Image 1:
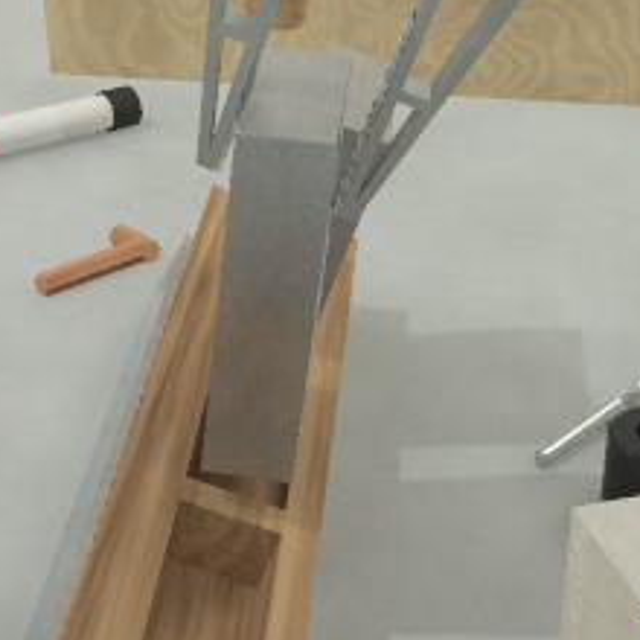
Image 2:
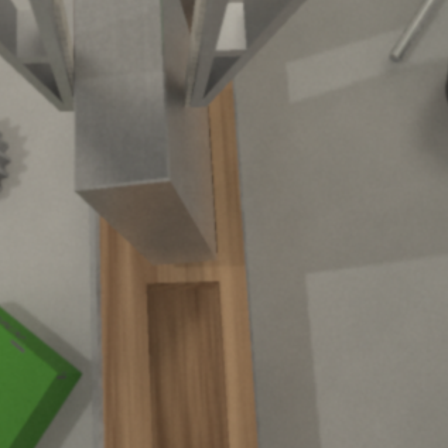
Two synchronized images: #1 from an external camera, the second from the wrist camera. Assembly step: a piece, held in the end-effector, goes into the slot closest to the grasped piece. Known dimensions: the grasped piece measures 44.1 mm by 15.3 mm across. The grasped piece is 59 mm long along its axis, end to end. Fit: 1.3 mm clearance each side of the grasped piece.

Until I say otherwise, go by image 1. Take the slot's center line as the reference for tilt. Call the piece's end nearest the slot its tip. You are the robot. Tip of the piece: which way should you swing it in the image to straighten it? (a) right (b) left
b

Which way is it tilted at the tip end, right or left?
right

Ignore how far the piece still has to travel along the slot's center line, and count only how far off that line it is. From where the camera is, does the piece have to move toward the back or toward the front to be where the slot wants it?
back
